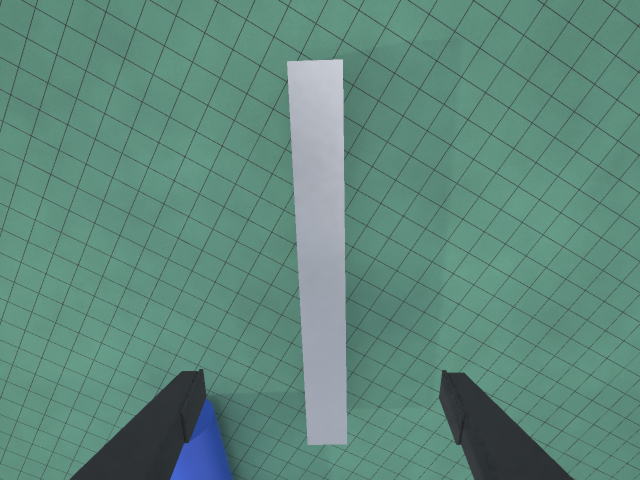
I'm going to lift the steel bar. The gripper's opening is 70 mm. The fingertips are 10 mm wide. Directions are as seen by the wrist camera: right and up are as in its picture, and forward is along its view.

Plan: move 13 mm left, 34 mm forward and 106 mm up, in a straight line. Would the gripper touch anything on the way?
No
